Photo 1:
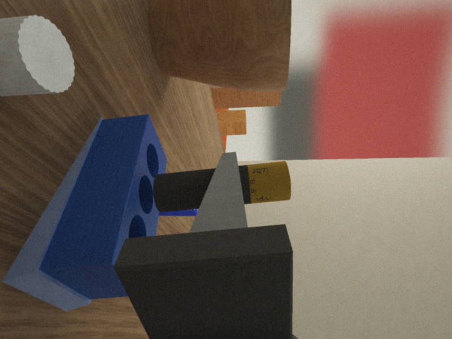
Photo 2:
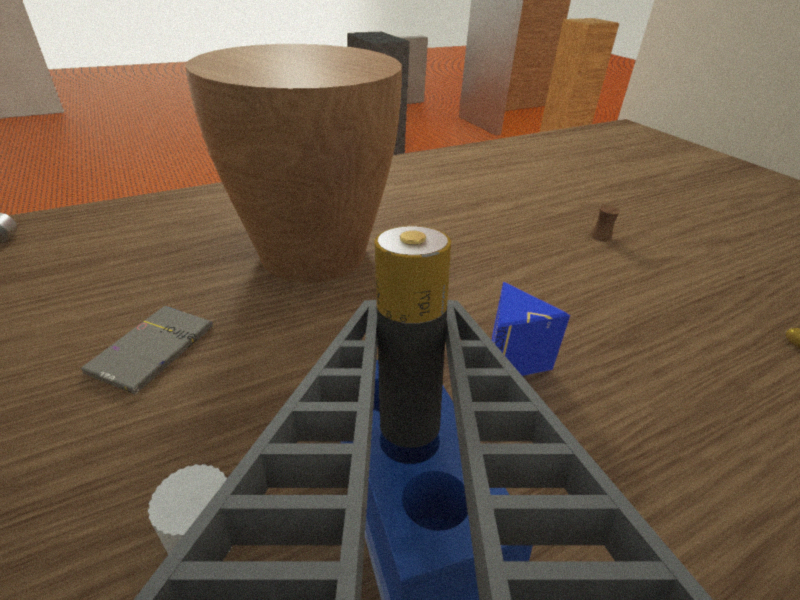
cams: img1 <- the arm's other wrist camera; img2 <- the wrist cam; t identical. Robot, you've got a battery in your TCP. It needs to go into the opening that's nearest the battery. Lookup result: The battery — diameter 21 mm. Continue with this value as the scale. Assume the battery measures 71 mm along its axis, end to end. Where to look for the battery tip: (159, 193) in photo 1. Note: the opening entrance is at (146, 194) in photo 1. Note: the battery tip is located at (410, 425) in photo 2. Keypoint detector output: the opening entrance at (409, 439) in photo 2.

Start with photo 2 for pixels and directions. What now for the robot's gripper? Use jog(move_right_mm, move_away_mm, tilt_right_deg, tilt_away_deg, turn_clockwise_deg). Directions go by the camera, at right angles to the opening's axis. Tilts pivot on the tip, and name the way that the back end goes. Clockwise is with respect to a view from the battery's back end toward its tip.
jog(-0.1, -0.2, 0, 0, 0)

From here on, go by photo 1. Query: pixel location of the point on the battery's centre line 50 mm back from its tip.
(250, 184)

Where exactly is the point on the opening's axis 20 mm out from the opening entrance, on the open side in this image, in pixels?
(182, 191)

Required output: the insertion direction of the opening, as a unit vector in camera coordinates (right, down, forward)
[-0.99, 0.10, 0.06]

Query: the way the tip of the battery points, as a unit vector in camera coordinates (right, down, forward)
[-0.99, 0.10, 0.06]

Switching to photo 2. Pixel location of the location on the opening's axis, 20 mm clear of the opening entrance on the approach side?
(410, 397)

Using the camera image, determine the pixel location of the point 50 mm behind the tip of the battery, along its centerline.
(411, 302)

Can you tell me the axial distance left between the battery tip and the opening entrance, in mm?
7.1 mm

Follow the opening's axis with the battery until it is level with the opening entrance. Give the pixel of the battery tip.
(409, 439)

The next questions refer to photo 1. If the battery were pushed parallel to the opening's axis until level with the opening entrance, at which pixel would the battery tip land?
(146, 194)
